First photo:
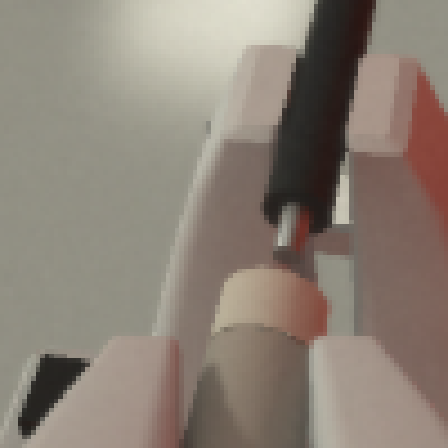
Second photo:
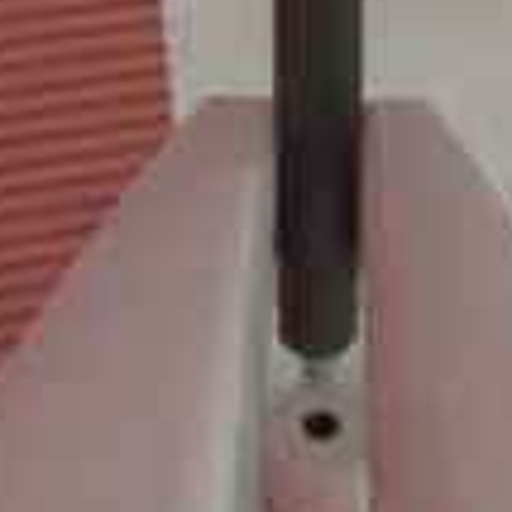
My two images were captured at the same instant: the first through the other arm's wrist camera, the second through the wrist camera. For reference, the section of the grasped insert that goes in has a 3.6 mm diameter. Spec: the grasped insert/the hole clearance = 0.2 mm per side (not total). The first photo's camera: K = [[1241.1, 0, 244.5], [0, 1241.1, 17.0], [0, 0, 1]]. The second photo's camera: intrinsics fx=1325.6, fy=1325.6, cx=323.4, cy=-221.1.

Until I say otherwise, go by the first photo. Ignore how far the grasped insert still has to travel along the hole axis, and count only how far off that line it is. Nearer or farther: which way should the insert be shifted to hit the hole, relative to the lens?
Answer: Farther

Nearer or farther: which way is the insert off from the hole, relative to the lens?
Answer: Nearer

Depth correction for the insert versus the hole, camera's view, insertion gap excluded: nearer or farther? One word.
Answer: farther
